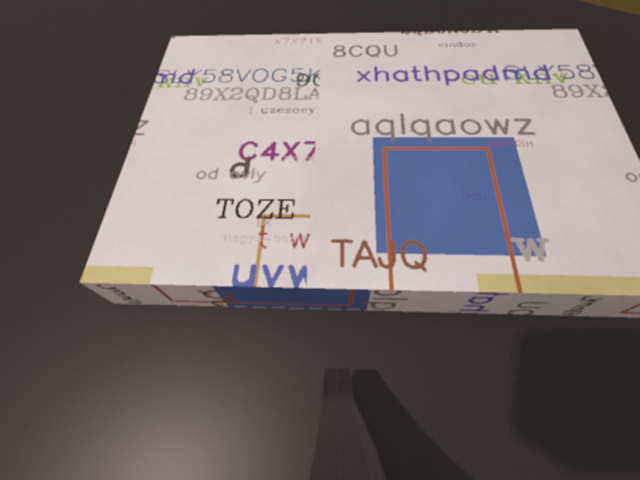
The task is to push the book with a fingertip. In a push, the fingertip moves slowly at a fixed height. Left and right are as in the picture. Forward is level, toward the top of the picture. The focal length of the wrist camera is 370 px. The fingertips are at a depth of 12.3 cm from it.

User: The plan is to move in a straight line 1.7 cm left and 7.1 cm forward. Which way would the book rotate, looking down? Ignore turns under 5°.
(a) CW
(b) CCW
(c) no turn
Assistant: a
